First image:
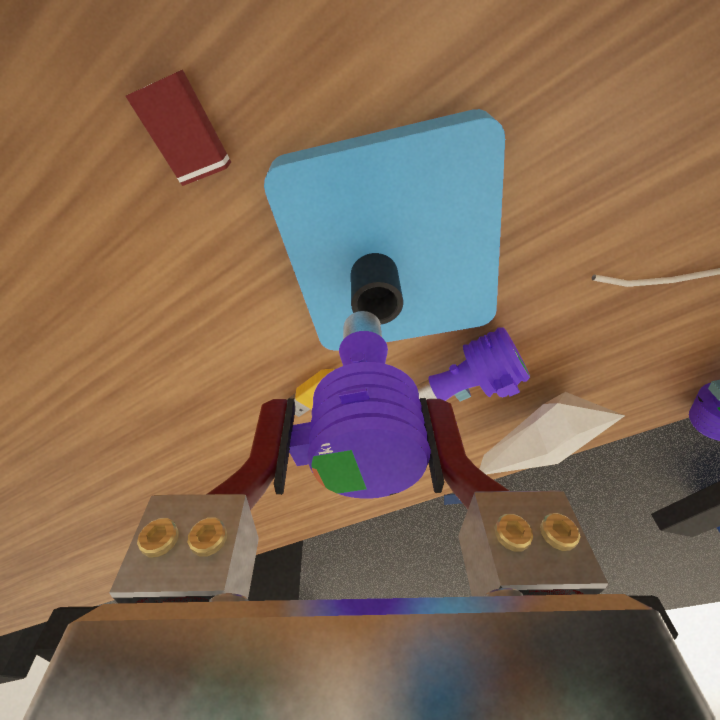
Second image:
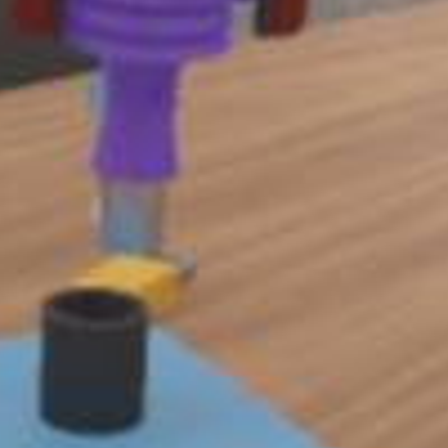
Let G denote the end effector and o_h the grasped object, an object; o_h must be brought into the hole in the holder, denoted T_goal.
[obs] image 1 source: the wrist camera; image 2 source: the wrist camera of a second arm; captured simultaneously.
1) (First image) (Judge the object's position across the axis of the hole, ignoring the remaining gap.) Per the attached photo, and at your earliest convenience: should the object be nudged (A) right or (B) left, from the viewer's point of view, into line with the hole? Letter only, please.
A
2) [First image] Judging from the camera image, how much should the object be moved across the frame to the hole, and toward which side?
5.8 mm toward the right
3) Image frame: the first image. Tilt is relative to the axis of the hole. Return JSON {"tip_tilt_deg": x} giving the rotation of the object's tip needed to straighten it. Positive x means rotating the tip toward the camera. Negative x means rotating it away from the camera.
{"tip_tilt_deg": 5}
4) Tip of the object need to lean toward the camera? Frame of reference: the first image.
Yes
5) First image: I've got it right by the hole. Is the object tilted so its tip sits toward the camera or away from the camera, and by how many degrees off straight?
Tip away from the camera, 5°
